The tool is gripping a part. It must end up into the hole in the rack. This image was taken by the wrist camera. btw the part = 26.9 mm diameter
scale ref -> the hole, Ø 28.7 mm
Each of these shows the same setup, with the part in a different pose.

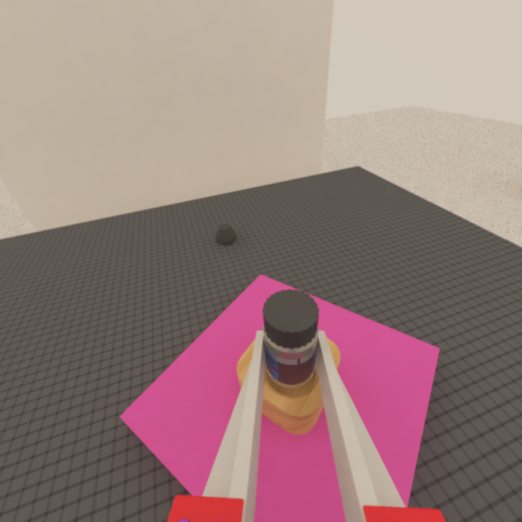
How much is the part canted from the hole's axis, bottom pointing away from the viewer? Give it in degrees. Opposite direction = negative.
0
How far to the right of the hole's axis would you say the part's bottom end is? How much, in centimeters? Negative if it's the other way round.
-0.03
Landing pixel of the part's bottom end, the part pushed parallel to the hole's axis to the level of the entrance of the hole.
[290, 369]

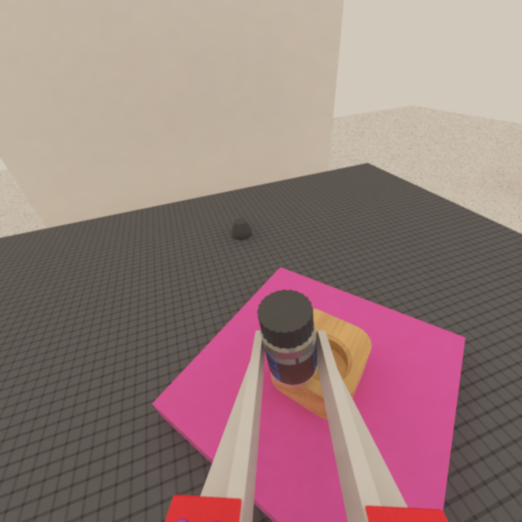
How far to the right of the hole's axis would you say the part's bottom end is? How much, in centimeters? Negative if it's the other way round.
-1.64
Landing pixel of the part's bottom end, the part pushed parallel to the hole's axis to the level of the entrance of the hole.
[293, 367]

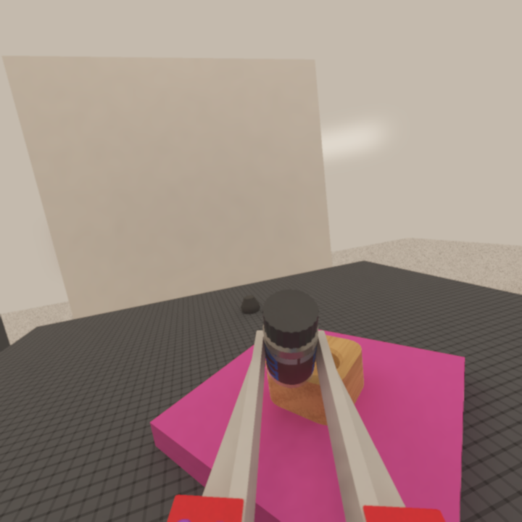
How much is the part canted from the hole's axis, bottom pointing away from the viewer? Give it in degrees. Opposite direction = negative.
+28
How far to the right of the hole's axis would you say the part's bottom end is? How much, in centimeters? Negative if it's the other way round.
-1.54
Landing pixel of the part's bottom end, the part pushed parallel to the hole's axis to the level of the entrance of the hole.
[291, 374]

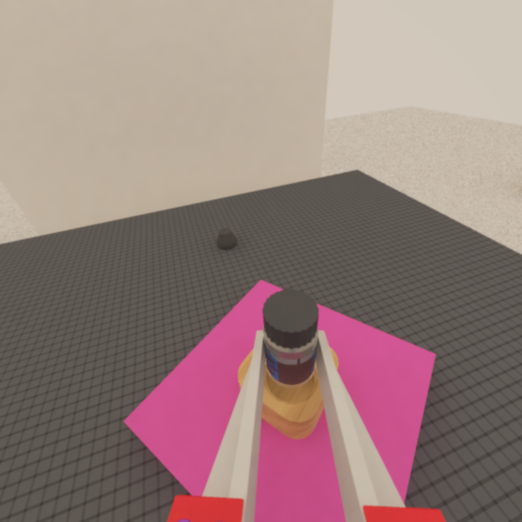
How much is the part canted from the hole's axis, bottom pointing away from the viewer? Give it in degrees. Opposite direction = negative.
0
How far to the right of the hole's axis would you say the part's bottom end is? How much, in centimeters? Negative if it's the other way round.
0.00
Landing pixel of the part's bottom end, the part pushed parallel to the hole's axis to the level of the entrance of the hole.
[290, 375]

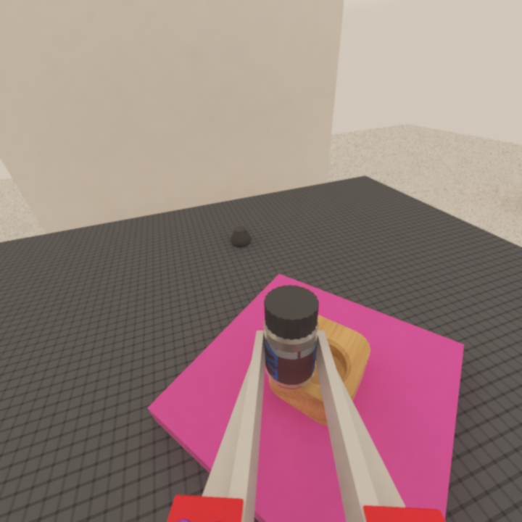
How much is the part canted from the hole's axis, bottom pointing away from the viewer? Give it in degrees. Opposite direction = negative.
-6
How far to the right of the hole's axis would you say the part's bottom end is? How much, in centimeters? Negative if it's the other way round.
-1.75
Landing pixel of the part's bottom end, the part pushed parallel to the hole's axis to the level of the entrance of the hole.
[289, 371]

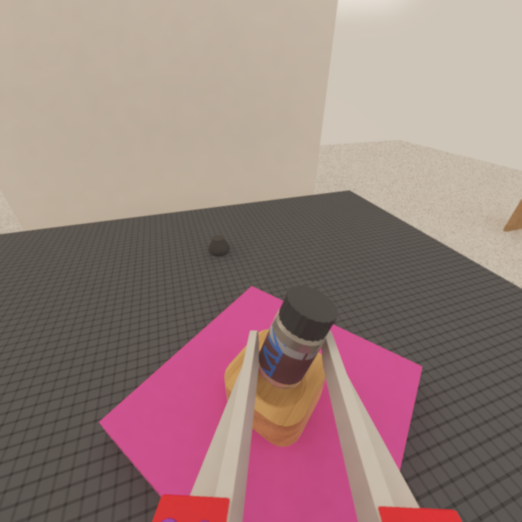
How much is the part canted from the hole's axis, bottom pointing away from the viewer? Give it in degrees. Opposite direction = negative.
-7
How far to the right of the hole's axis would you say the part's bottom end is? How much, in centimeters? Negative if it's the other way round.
-0.02
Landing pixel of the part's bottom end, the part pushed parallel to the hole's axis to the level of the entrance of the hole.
[277, 379]

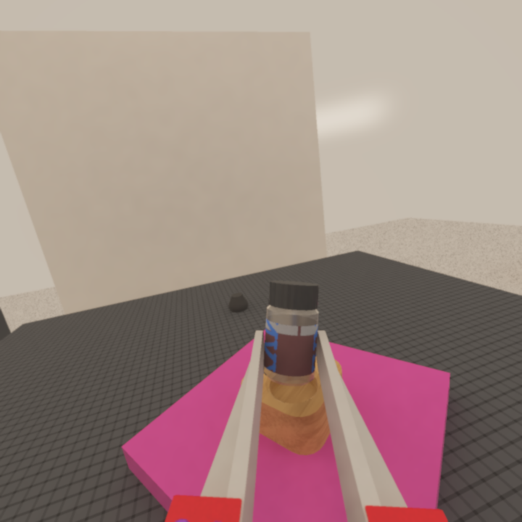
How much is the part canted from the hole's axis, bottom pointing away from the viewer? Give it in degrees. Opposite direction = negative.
-16
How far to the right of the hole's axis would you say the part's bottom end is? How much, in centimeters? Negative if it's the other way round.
-0.22
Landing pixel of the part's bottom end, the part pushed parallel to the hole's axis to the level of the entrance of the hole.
[291, 400]

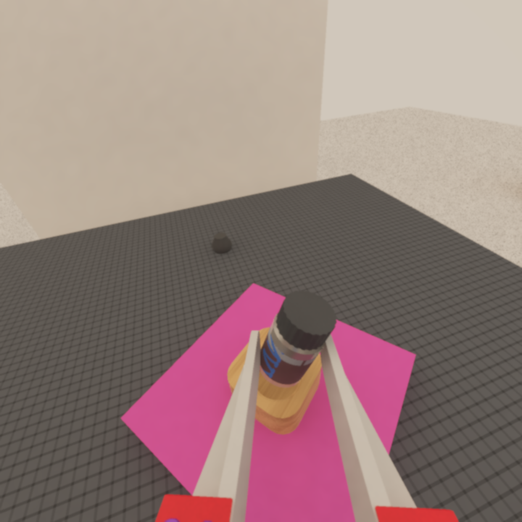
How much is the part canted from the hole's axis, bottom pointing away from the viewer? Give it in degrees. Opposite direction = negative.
+1
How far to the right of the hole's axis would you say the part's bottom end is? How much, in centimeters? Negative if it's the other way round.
+0.25
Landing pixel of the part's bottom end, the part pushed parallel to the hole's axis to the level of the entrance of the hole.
[280, 383]
